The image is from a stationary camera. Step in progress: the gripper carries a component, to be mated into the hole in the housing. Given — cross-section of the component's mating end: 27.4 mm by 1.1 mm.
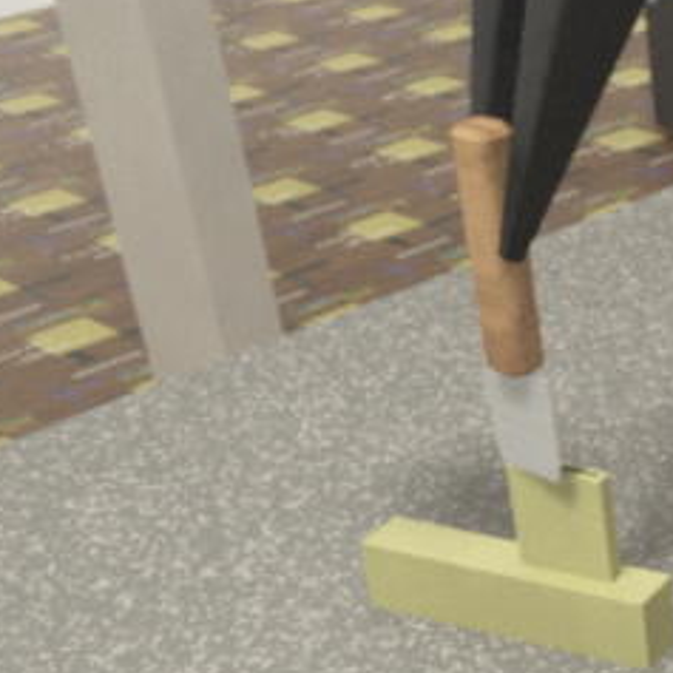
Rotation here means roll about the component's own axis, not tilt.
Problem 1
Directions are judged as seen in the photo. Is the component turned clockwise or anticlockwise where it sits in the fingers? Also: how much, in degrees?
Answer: 22 degrees anticlockwise
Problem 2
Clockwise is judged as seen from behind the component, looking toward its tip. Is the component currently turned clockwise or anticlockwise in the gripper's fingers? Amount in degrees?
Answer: 22 degrees anticlockwise
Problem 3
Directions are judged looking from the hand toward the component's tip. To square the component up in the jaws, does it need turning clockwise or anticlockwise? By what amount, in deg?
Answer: 22 degrees clockwise
